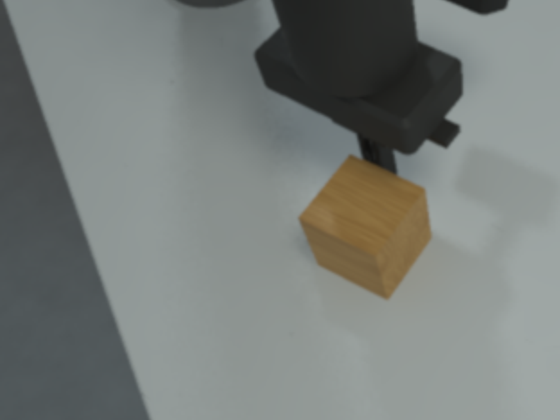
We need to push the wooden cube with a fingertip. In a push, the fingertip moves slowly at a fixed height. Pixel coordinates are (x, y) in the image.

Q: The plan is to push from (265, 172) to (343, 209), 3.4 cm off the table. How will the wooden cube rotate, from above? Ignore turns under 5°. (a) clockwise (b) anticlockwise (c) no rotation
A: c
